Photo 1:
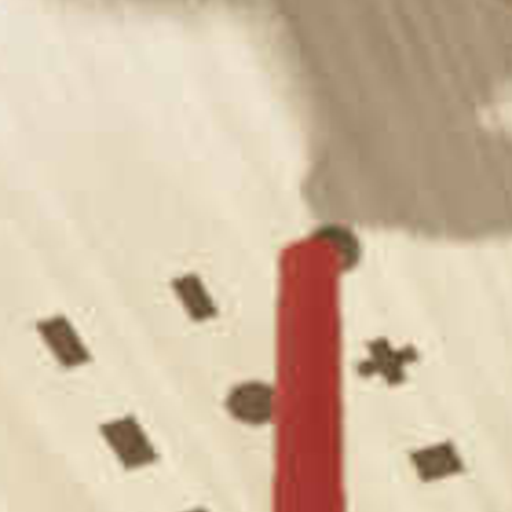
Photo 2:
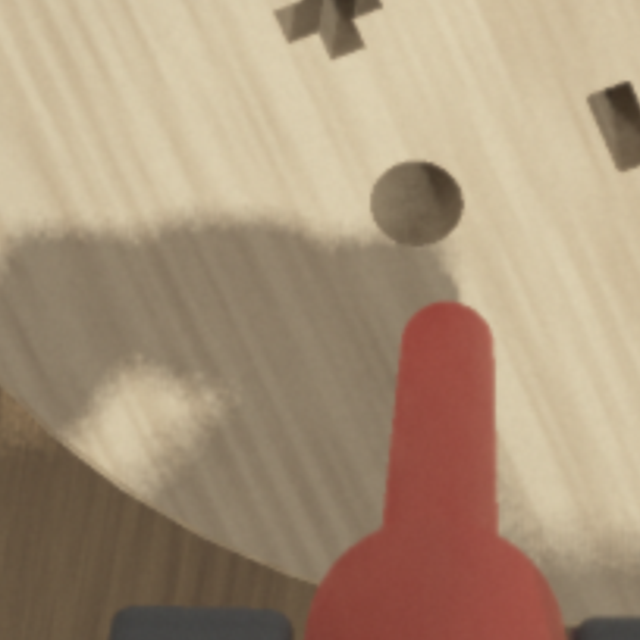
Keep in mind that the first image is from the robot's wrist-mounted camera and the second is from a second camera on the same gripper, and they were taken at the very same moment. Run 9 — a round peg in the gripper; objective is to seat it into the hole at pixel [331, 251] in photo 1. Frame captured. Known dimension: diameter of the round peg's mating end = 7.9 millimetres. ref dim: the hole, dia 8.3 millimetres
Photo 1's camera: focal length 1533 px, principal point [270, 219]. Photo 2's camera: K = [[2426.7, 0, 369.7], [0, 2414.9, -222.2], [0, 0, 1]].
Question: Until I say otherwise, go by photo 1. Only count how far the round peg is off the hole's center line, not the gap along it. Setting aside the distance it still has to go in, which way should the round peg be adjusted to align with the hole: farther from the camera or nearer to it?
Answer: Farther

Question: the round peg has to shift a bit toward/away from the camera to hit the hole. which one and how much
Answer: away, 7.4 mm

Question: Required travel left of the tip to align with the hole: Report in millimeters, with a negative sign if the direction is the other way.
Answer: -2.8

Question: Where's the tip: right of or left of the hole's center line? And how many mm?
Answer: 2.8 mm left

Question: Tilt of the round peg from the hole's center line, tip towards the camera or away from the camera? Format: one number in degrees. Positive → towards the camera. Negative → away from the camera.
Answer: 11

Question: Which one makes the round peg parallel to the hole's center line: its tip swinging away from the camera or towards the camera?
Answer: Away

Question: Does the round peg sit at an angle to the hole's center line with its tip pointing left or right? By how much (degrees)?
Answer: 0 degrees

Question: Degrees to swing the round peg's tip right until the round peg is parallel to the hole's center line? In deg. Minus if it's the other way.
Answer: 0
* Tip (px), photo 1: [308, 260]
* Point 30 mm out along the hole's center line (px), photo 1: [333, 404]
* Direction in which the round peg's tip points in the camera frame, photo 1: [0.02, -0.71, 0.70]
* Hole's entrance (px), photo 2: [416, 203]
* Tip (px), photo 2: [447, 346]
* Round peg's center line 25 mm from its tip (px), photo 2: [443, 450]
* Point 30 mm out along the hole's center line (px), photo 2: [408, 374]
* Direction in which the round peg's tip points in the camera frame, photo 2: [0.04, -0.07, 1.00]
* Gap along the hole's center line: 12.2 mm
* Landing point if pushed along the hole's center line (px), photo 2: [448, 279]
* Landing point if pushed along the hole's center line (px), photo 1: [309, 204]

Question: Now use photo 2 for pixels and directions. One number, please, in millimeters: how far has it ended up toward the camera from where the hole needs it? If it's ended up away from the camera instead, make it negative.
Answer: -7.3 mm

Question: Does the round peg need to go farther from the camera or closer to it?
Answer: Closer to the camera, by 7.3 mm.
